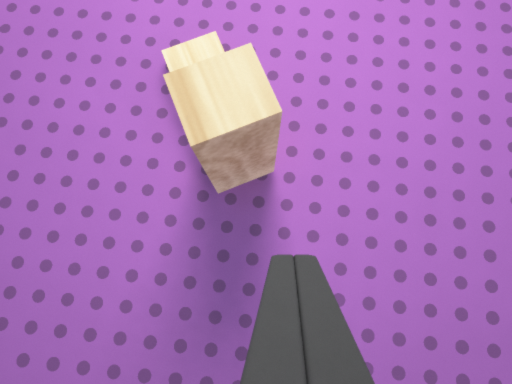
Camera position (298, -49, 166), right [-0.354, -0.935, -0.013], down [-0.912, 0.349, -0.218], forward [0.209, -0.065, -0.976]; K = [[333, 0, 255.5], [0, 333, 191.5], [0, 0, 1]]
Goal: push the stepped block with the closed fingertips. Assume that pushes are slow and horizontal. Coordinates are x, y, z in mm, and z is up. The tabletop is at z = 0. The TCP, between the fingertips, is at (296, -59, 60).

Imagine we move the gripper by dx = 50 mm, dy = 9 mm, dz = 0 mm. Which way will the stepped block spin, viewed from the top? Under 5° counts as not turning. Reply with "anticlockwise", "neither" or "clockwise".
clockwise

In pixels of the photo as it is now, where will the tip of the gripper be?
(212, 133)

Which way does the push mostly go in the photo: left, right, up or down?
up

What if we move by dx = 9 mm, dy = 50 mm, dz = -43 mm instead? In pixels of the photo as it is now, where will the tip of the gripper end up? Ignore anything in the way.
(168, 287)

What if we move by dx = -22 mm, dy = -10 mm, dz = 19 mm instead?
(372, 331)
